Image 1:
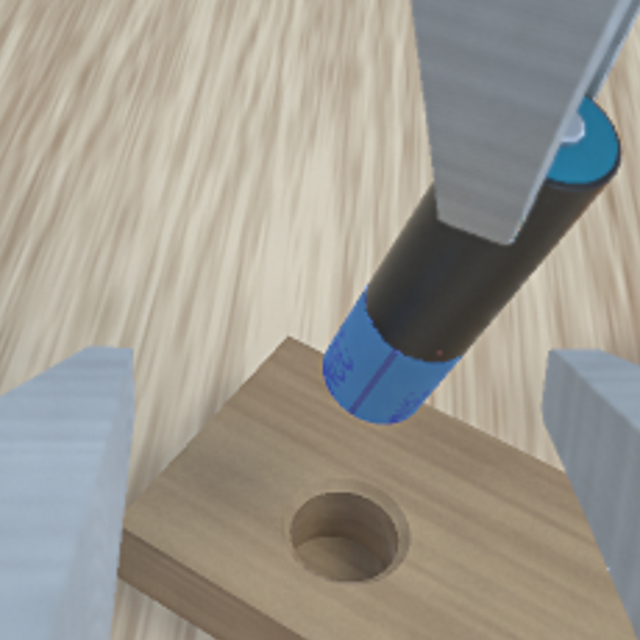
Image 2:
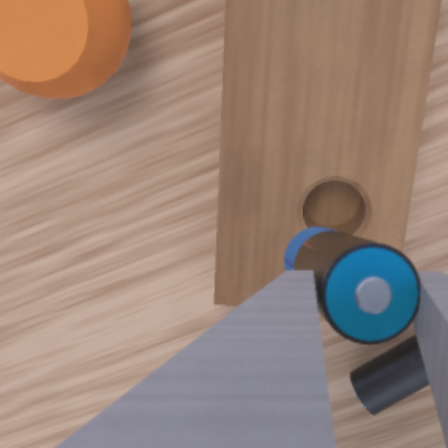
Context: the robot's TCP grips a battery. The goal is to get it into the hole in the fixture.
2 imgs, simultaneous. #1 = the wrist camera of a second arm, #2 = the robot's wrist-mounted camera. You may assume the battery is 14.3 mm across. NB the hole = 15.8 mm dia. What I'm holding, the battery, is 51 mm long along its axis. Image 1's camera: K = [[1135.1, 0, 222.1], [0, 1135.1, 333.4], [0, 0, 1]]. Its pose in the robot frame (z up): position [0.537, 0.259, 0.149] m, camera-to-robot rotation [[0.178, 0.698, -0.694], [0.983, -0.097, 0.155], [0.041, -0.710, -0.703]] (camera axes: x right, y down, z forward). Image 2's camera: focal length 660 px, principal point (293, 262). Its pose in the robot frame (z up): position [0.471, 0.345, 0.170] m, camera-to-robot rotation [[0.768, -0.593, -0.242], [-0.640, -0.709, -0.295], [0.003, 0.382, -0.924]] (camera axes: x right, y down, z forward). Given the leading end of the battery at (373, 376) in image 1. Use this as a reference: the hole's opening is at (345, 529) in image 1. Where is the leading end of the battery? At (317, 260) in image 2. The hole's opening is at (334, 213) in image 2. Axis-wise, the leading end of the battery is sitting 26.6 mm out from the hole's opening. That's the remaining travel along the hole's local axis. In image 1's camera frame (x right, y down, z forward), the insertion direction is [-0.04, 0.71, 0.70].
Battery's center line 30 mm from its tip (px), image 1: (467, 247)
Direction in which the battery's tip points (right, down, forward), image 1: [-0.23, 0.50, 0.83]
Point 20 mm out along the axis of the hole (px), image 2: (339, 241)
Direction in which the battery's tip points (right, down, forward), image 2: [-0.11, -0.10, 0.99]
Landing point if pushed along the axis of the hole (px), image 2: (313, 219)
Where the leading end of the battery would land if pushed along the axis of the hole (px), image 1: (349, 499)
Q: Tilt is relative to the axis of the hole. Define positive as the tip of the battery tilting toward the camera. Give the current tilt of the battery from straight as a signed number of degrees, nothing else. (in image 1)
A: -11
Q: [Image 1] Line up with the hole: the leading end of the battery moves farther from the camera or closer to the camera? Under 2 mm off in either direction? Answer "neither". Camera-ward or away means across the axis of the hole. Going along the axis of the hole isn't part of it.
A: Closer
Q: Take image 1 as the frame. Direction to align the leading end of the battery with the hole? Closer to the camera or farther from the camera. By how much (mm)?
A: Closer, 5.5 mm
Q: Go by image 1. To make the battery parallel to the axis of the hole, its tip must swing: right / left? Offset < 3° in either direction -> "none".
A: Right
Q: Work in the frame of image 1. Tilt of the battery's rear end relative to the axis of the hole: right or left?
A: Right
